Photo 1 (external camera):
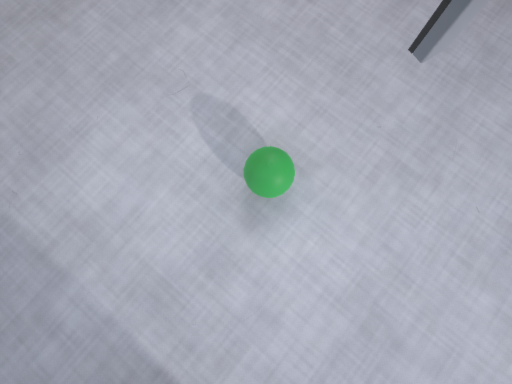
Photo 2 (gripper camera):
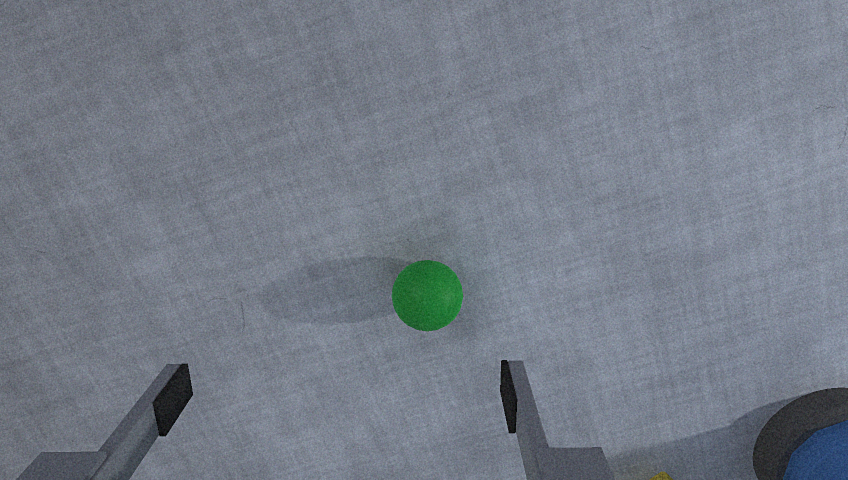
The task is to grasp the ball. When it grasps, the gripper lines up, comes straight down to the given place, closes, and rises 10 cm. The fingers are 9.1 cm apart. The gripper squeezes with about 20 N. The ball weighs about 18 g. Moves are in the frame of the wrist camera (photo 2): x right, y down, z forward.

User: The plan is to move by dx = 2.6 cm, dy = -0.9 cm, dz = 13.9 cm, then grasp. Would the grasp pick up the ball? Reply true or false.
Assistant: true

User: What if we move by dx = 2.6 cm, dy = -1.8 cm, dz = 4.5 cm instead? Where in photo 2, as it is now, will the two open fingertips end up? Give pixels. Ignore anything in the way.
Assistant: (310, 301) and (554, 298)
